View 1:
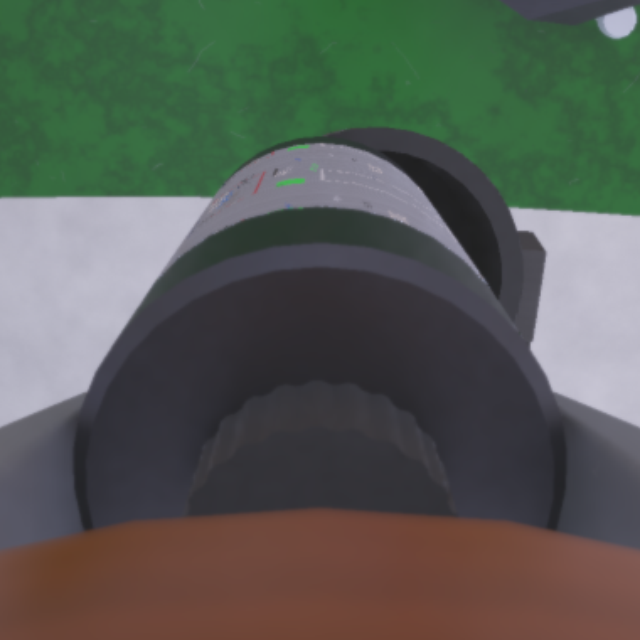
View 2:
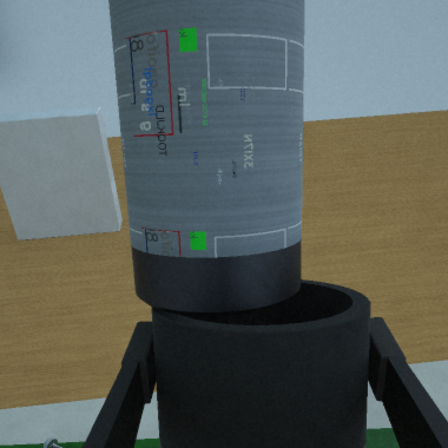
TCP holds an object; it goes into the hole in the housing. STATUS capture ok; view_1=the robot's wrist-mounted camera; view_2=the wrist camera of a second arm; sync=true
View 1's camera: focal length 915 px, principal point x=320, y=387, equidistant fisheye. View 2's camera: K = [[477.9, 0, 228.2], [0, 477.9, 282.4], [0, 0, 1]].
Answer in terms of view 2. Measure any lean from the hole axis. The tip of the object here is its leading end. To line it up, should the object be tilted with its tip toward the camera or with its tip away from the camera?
Tilt it 5° with its tip toward the camera.
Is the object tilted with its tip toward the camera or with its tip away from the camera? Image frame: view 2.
It's tilted 5° with its tip away from the camera.
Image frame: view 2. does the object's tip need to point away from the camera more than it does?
no
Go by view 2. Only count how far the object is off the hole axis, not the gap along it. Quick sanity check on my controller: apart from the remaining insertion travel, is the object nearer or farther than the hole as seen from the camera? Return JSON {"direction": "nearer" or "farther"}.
{"direction": "farther"}
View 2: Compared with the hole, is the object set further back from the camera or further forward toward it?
Further back
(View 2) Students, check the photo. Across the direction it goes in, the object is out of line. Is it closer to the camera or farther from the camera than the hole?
Farther
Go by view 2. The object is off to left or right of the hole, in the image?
Left
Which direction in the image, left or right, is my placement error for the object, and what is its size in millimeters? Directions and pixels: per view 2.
Left, 14.1 mm
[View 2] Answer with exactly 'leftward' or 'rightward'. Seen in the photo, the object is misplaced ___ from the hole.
leftward
